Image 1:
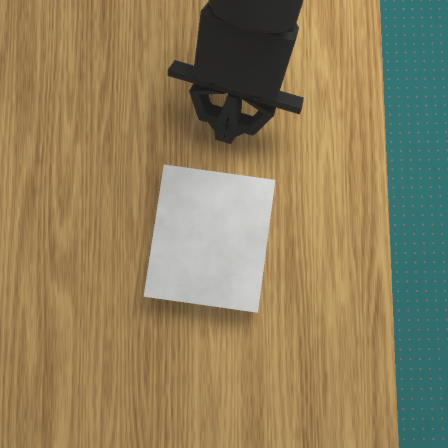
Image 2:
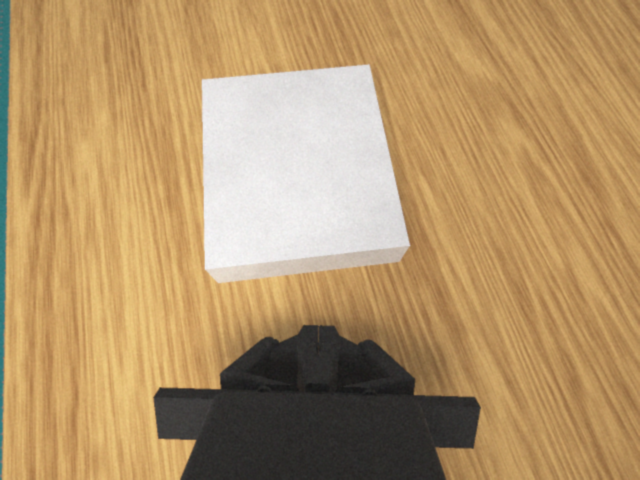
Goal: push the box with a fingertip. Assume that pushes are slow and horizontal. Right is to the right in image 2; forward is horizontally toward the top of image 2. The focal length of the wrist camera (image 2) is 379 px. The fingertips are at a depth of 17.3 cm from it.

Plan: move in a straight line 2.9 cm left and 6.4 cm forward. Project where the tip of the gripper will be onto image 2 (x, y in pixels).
[262, 214]

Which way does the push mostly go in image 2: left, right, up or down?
up

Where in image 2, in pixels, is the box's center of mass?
[297, 168]

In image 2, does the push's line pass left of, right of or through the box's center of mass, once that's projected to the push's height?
Left of it

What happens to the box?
It slides, and turns clockwise by about 15° (seen from above).
